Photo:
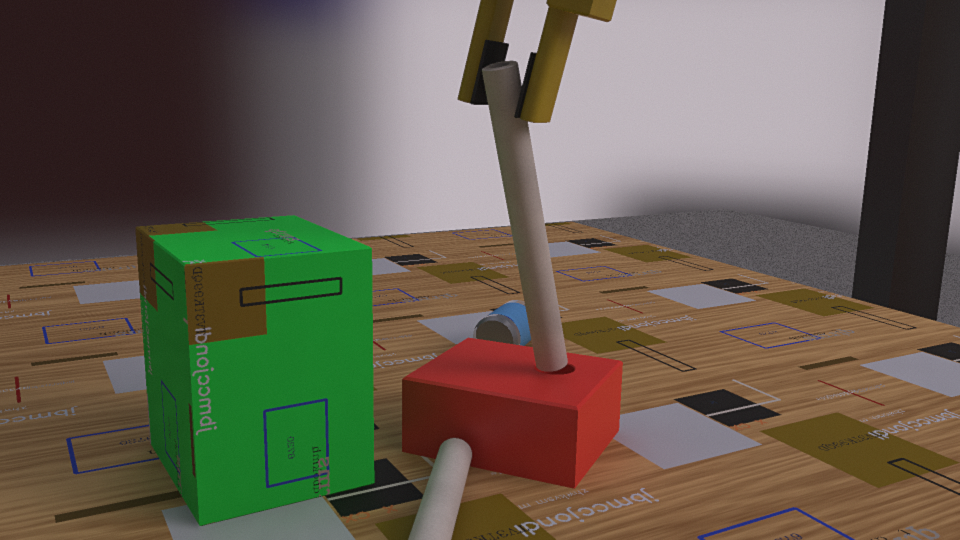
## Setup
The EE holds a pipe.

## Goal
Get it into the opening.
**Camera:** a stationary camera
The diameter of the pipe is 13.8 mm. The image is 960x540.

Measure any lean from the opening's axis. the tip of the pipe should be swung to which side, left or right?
left

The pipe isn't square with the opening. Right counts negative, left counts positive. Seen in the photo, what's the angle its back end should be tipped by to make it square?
-11°

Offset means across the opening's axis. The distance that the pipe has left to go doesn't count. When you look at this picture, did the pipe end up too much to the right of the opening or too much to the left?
left

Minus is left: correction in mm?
1.2 mm

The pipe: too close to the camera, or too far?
Too close

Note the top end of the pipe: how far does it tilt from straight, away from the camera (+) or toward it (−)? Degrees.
-12°

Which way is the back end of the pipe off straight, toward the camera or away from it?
Toward the camera, by 12°.
